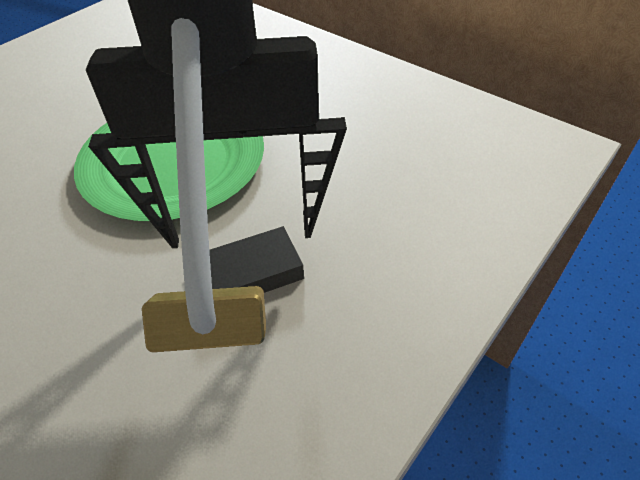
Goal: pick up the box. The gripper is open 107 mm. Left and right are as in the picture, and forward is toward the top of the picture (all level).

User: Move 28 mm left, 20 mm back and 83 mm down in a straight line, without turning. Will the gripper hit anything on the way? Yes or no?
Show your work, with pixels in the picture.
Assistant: Path of the gripper's tip: (241, 238) to (222, 311)
Height above the table: 53 mm to -30 mm
After 34 mm, a finger hits the box at (294, 259).
Answer: Yes
